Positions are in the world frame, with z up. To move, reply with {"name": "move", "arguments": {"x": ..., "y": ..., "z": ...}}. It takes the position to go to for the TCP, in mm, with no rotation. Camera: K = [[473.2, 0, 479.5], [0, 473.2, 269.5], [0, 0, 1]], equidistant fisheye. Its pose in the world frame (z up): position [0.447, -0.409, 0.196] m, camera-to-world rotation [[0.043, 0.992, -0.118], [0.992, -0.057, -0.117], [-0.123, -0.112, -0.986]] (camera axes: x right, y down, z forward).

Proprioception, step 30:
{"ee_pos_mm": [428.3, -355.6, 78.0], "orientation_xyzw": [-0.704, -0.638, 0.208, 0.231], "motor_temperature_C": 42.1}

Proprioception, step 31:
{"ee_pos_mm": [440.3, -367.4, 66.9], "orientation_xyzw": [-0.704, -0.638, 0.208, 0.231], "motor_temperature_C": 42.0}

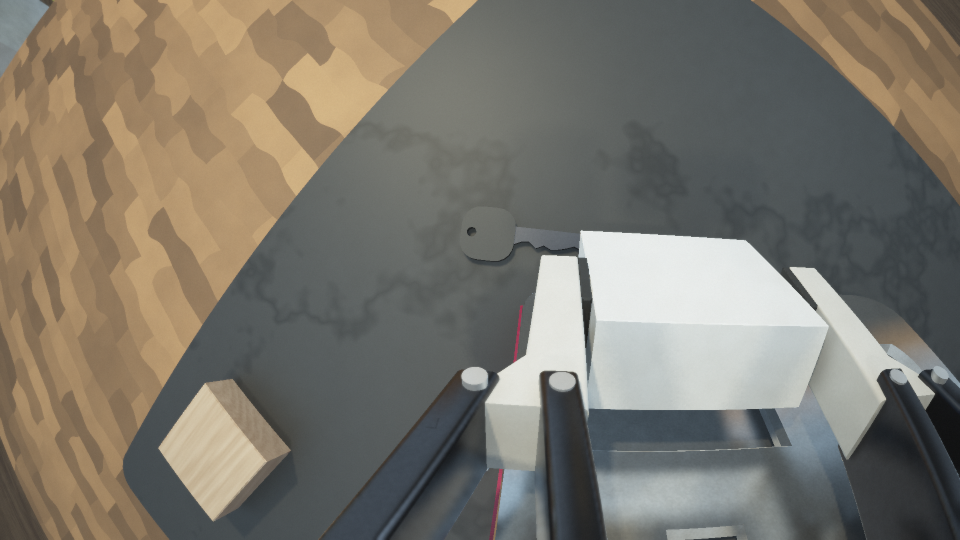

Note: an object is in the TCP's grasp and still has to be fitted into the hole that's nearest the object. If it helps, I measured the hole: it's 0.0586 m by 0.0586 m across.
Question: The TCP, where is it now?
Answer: [440.3, -367.4, 66.9]
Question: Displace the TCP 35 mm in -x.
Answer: {"name": "move", "arguments": {"x": 405.3, "y": -367.4, "z": 66.9}}
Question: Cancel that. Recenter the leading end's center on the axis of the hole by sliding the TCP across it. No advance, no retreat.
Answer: {"name": "move", "arguments": {"x": 440.3, "y": -367.7, "z": 66.9}}
